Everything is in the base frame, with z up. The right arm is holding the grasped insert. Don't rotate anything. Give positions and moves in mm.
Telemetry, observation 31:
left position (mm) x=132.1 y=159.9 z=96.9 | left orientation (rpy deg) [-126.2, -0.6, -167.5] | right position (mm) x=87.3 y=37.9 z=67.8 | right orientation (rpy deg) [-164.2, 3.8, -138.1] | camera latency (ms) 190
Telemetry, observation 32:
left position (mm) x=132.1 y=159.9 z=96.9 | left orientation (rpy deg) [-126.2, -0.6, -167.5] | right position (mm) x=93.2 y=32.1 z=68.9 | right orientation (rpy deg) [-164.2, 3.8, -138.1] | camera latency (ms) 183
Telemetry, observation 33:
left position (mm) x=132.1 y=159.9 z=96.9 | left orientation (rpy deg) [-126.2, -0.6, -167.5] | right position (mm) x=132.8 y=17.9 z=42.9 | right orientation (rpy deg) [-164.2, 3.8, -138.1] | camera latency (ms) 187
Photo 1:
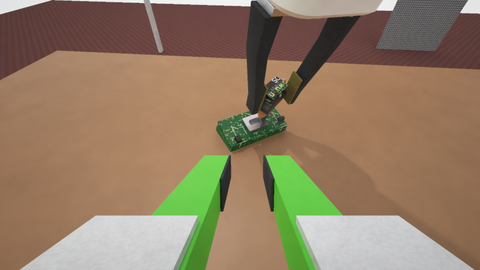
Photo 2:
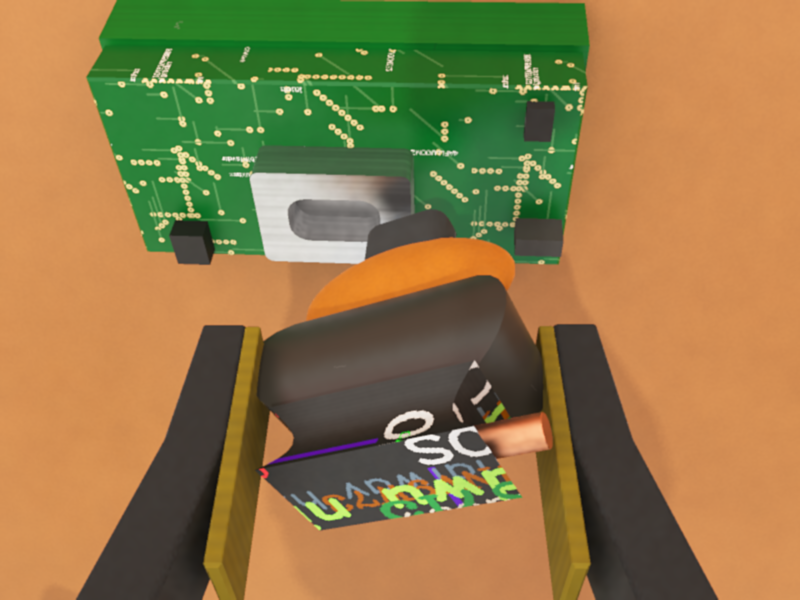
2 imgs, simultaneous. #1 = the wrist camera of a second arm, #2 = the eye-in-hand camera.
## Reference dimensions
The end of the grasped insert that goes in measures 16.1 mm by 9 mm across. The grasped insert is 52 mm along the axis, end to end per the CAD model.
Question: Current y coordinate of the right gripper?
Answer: 17.9
